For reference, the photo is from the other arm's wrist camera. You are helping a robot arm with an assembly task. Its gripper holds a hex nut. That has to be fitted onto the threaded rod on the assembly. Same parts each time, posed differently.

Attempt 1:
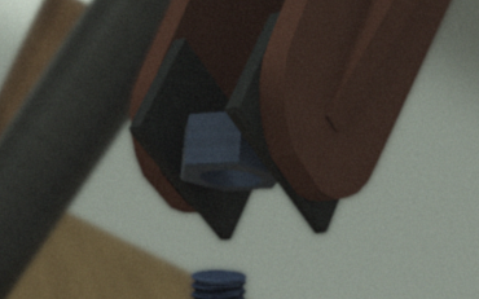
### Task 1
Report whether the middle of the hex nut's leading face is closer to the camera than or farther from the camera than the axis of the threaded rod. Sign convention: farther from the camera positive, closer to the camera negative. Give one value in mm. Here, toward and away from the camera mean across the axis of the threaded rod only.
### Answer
-0.9
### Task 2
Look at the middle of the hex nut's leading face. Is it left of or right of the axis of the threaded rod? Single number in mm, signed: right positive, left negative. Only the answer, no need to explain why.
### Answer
1.2
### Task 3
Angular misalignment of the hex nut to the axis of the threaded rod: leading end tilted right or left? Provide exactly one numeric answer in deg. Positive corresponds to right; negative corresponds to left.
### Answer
-3.6
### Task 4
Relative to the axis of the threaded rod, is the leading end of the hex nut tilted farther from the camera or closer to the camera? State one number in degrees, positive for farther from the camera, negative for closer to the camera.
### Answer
-20.0
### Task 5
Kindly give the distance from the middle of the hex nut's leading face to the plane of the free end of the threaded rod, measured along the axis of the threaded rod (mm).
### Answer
13.0

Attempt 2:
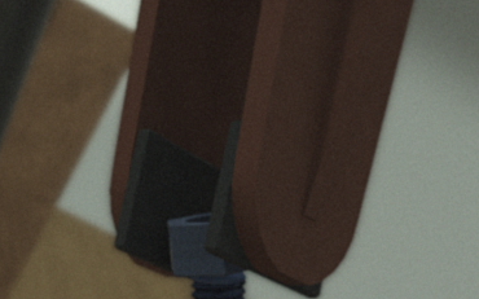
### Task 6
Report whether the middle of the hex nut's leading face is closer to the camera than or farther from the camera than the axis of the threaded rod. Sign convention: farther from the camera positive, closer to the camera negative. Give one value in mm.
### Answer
-0.1
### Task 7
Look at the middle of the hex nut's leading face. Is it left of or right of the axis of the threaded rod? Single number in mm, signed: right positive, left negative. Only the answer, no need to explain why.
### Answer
0.1
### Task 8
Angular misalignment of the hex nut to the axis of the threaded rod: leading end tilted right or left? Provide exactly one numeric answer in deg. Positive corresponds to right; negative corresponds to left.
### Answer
6.3
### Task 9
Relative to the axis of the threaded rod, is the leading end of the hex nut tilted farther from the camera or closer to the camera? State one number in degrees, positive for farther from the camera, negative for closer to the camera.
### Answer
-1.2
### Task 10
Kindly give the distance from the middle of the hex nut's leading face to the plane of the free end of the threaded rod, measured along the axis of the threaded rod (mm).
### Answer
0.9

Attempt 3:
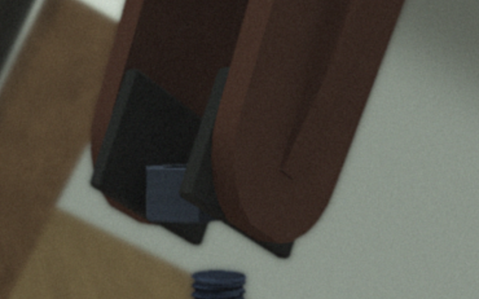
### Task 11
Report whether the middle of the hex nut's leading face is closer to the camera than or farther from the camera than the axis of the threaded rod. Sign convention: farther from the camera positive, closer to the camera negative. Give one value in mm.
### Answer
0.6
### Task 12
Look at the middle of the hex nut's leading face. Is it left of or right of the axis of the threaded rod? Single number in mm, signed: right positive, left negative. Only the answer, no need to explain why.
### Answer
-3.5
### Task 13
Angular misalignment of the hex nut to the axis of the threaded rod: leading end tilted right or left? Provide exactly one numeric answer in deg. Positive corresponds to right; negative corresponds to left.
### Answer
1.5
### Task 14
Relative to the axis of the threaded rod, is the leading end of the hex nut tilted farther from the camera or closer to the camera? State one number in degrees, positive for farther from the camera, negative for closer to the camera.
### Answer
-1.5
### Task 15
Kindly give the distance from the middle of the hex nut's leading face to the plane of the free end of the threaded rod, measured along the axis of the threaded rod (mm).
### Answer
7.6
